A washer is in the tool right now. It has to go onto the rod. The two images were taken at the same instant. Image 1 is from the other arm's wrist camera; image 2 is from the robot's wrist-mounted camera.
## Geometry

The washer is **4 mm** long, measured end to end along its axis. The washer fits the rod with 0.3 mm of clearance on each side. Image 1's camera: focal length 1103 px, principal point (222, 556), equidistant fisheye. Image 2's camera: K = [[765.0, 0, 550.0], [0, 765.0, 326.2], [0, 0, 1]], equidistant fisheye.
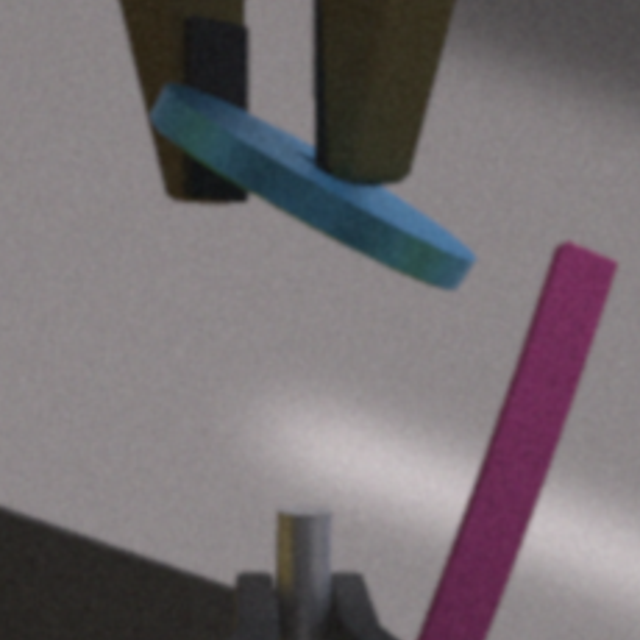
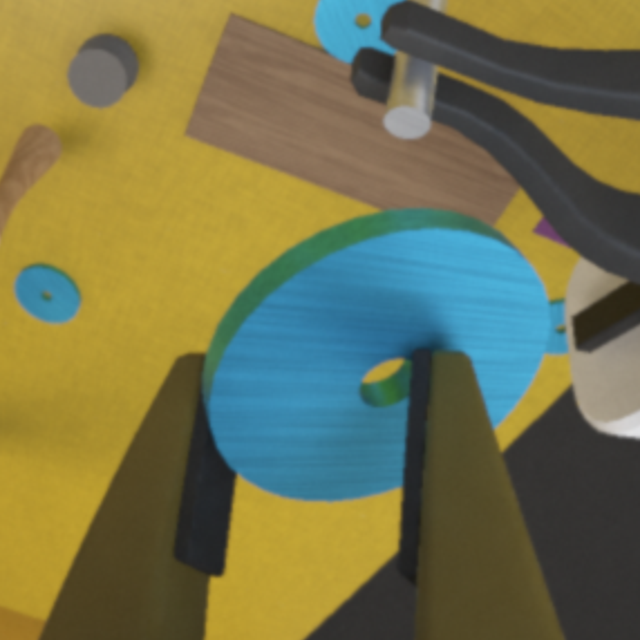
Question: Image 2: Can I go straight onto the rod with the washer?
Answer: No. Tilt the washer's rear end 25° to the left and 22° further from the camera, pivoting on its leading end. Then guide it straight on.
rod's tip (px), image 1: (304, 509)
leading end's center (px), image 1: (306, 197)
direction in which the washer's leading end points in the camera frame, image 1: [-0.47, 0.77, 0.42]
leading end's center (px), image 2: (376, 359)
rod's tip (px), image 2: (407, 123)
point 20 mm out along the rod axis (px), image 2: (389, 244)
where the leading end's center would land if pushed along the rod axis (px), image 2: (407, 123)
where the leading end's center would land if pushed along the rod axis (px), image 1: (304, 509)
